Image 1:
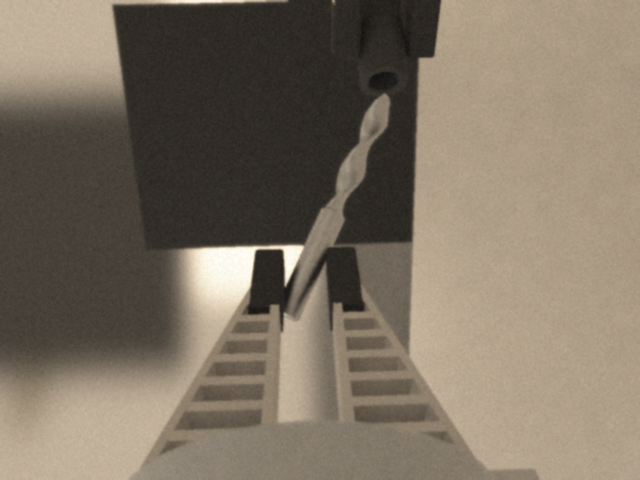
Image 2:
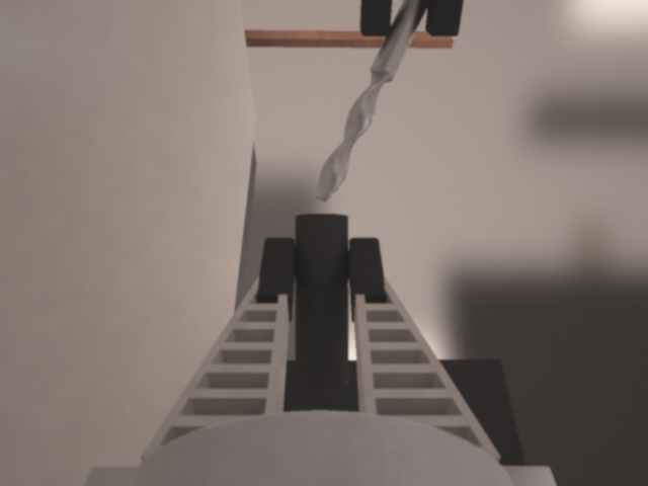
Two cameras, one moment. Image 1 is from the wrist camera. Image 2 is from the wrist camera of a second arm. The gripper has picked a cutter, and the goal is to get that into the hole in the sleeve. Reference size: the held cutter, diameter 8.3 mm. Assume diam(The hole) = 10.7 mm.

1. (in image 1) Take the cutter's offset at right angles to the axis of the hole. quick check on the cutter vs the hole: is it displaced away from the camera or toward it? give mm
away from the camera, 2.3 mm
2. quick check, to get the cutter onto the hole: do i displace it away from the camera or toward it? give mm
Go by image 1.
toward the camera, 2.3 mm
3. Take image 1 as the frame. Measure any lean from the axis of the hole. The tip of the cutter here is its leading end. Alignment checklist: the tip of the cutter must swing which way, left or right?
left
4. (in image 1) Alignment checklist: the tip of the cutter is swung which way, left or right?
right
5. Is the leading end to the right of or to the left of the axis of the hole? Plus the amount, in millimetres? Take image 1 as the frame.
Left, 0.2 mm
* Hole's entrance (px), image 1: [383, 82]
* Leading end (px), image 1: [384, 101]
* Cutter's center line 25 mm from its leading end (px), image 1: [357, 160]
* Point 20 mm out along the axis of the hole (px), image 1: [388, 133]
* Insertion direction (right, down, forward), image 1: [-0.03, -0.96, 0.28]
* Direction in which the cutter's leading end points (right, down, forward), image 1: [0.40, -0.88, 0.25]
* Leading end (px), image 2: [321, 199]
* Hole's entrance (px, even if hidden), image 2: [321, 216]
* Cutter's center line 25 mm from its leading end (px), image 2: [354, 130]
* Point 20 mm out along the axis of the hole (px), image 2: [321, 154]
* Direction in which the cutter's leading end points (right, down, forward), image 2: [-0.43, 0.90, -0.06]
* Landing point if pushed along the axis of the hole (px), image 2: [321, 217]
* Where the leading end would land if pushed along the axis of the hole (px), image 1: [383, 86]
